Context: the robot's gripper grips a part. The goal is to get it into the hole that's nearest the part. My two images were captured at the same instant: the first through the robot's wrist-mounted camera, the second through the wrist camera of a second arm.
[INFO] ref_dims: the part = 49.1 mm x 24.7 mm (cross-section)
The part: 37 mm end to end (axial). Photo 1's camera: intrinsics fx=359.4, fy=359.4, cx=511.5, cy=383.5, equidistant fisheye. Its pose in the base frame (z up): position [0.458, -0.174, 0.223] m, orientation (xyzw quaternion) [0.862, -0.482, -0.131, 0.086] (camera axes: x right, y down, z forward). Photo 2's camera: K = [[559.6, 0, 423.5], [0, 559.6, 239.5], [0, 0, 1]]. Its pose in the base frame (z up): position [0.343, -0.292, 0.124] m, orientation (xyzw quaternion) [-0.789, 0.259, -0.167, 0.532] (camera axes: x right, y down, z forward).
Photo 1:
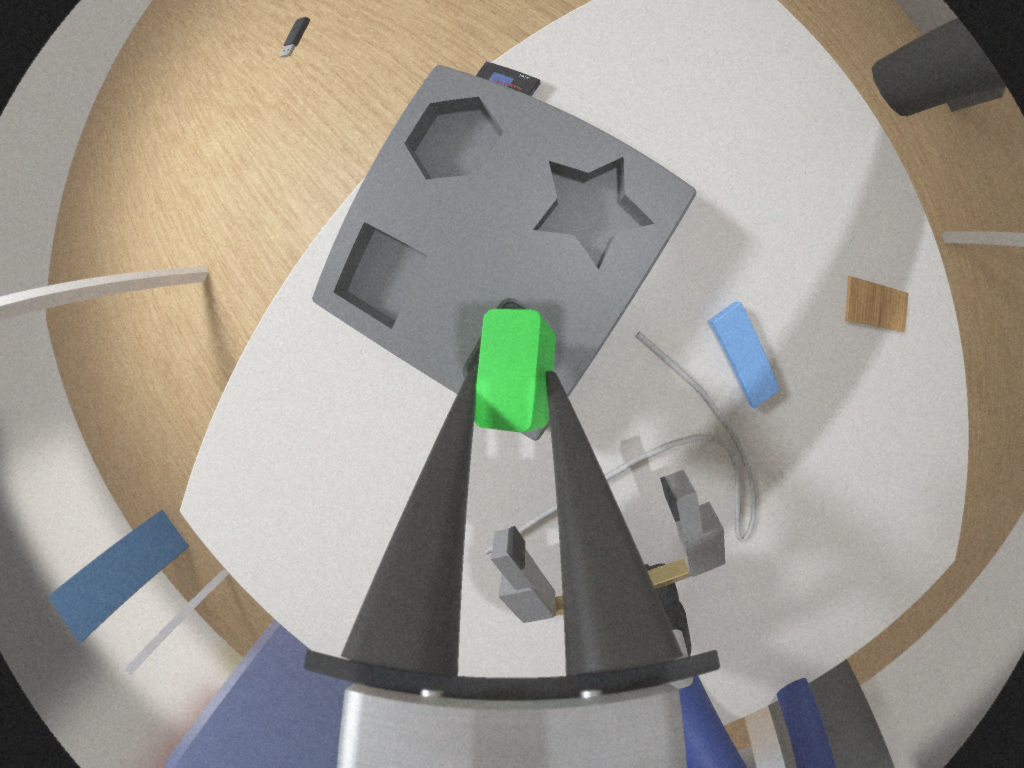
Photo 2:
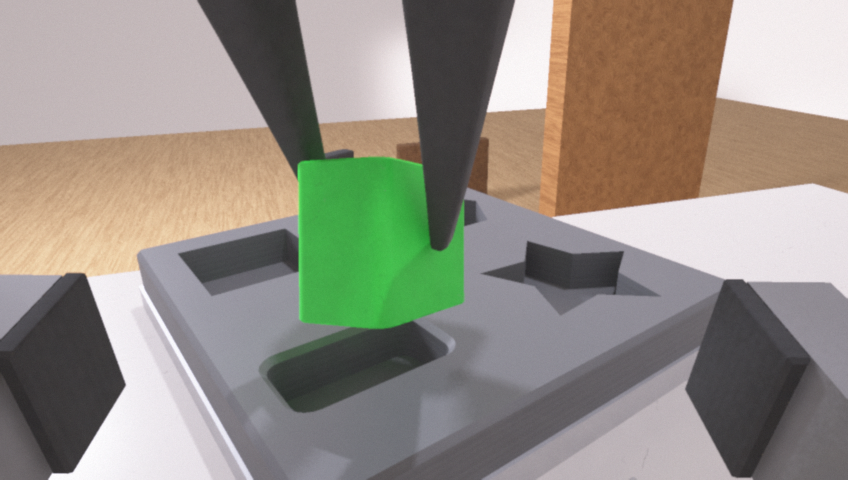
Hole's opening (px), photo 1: [504, 350]
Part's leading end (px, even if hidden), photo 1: [527, 376]
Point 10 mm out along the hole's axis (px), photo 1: [501, 353]
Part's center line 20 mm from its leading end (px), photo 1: [517, 372]
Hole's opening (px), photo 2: [360, 354]
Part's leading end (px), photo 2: [390, 311]
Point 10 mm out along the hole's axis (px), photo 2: [358, 325]
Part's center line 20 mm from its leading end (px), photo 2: [390, 234]
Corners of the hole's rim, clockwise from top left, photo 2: [259, 363], [406, 310], [456, 345], [298, 413]
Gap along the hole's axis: 0.0227 m
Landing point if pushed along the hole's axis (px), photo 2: [393, 383]
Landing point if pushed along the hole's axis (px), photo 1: [532, 366]
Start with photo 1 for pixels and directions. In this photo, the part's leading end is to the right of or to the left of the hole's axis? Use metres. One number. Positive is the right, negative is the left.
+0.0154
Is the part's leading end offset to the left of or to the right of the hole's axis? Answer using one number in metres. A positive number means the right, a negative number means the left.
+0.0154
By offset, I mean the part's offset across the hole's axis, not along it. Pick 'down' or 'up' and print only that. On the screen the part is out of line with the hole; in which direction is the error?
down
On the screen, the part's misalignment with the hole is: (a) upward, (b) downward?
(b) downward
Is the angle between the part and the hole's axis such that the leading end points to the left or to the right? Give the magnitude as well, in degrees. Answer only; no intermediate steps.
Right, 8°
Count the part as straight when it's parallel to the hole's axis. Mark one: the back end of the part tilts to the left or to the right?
left
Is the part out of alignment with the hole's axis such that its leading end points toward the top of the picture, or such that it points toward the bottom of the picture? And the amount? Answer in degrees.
Down, 19°
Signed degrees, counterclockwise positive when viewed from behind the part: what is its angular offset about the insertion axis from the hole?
+29
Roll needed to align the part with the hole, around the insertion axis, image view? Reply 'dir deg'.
cw 29
